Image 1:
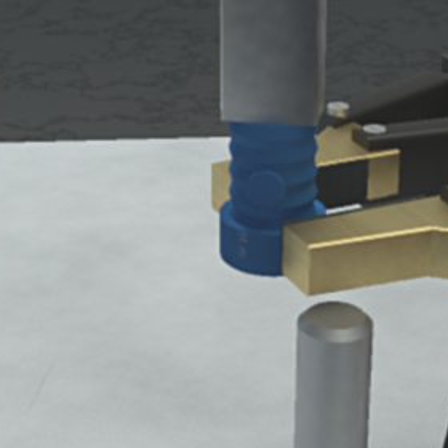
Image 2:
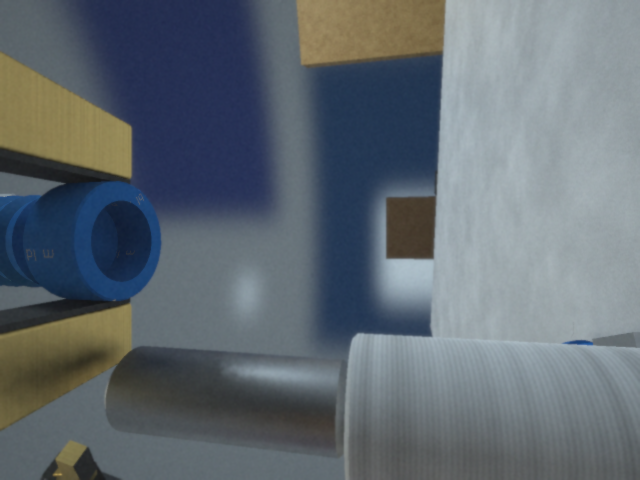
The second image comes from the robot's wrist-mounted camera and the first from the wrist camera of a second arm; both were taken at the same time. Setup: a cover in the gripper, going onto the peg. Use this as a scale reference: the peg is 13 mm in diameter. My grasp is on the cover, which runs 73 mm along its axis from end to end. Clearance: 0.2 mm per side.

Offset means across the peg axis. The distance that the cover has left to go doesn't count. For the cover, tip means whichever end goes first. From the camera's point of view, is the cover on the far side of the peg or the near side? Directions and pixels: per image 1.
The far side
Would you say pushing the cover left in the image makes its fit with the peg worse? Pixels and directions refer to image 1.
Yes
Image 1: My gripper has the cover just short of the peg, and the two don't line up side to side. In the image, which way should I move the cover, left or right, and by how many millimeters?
Right, 11 mm
